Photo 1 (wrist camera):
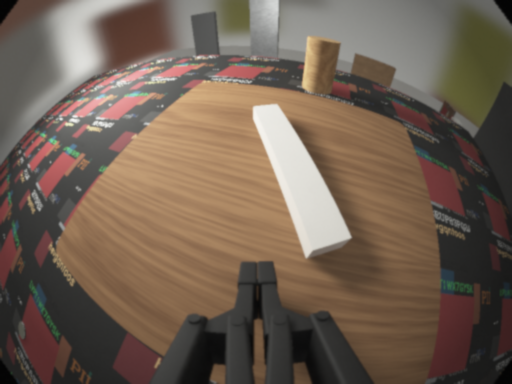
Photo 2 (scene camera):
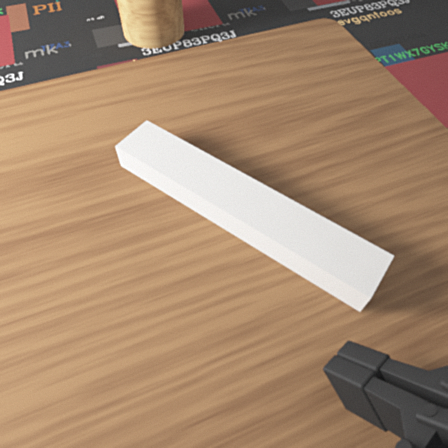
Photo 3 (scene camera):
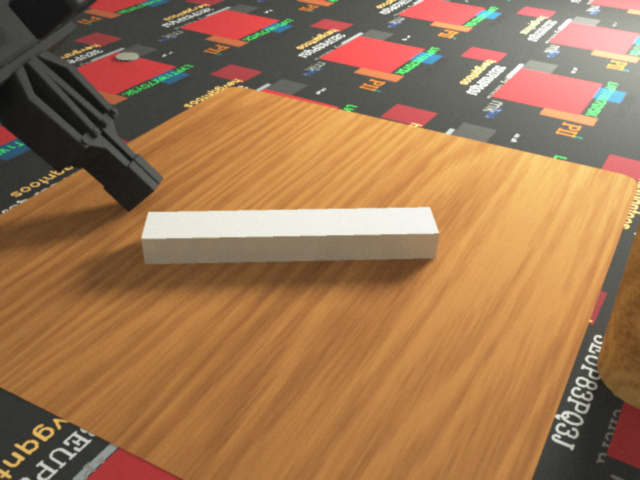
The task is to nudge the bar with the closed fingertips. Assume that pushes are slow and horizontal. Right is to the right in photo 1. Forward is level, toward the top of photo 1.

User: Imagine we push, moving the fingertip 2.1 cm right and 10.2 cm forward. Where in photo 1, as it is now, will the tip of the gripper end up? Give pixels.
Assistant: (280, 156)

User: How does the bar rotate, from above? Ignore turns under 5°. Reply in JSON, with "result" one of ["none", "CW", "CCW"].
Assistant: {"result": "none"}
